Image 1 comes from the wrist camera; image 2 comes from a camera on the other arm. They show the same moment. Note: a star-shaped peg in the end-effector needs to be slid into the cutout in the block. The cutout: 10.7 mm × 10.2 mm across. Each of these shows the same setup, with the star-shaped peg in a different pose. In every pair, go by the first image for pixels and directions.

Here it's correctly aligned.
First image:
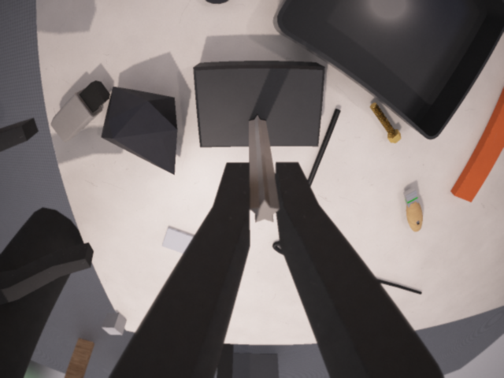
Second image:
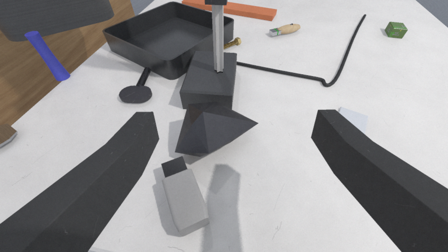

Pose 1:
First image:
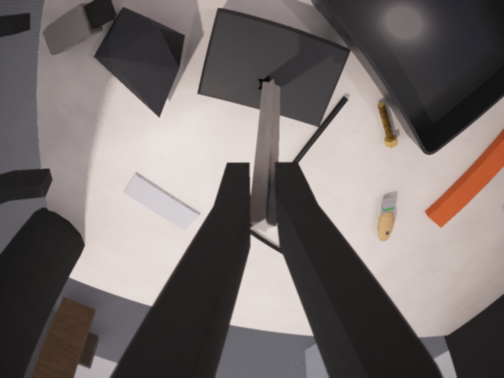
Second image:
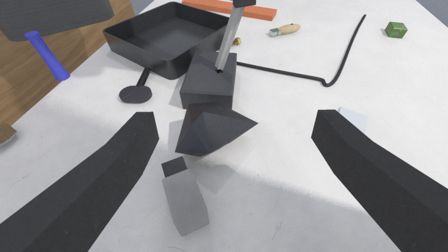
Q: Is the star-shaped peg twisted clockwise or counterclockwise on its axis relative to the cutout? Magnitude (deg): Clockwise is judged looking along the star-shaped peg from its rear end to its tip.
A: counterclockwise, 1°
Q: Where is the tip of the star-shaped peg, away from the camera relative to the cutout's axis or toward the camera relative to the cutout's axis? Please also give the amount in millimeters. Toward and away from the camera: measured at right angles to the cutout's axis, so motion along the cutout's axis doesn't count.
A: away, 1 mm
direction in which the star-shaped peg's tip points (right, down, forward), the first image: [0.10, -0.79, 0.61]
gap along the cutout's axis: 2 mm

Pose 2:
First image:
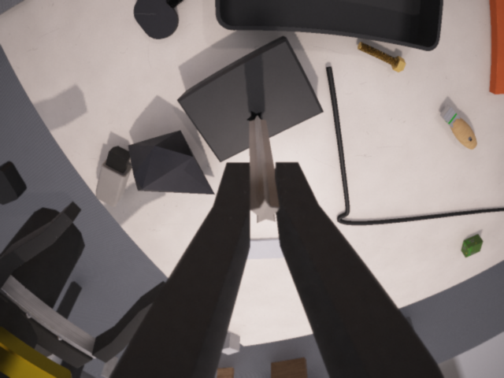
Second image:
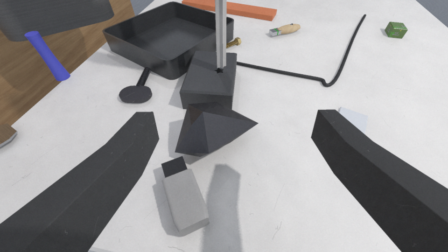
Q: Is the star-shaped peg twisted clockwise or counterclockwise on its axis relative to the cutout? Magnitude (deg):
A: clockwise, 25°
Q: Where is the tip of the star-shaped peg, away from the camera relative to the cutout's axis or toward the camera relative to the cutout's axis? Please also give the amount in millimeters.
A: away, 1 mm
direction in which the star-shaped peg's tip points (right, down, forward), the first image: [0.00, -0.52, 0.85]
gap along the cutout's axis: 5 mm

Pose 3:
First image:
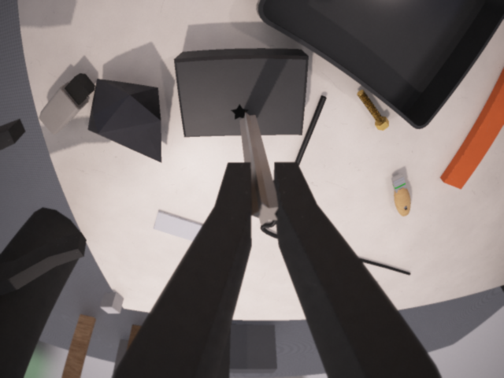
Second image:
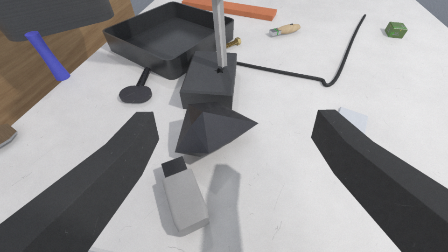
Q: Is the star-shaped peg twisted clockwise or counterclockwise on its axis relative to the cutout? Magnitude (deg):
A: counterclockwise, 18°
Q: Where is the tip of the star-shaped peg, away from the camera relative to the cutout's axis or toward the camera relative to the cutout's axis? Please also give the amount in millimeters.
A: away, 3 mm
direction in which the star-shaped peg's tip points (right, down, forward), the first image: [-0.06, -0.55, 0.83]
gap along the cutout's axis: 3 mm

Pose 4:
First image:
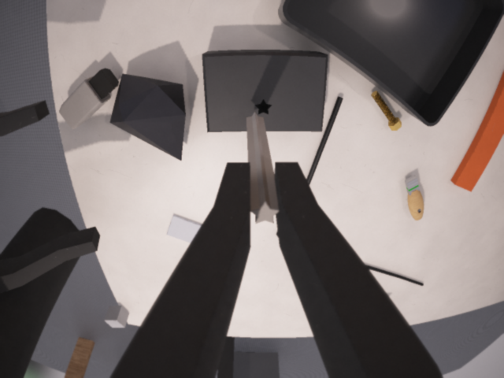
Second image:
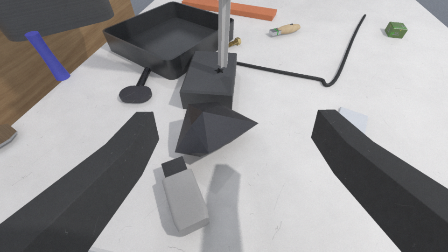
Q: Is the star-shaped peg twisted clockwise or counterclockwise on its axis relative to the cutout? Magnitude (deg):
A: 0°
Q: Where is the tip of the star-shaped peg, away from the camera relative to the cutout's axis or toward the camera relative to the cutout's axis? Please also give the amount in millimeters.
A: away, 4 mm
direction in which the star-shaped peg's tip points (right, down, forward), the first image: [-0.02, -0.55, 0.83]
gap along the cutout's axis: 10 mm

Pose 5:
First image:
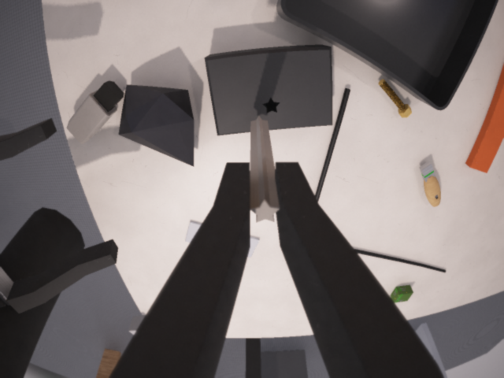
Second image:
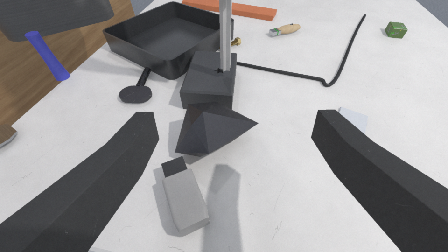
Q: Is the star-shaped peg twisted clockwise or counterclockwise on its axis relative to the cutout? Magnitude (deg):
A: clockwise, 3°
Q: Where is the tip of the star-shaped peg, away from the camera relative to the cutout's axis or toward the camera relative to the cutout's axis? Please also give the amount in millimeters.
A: away, 7 mm
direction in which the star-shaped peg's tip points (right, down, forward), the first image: [0.02, -0.52, 0.85]
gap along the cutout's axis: 8 mm
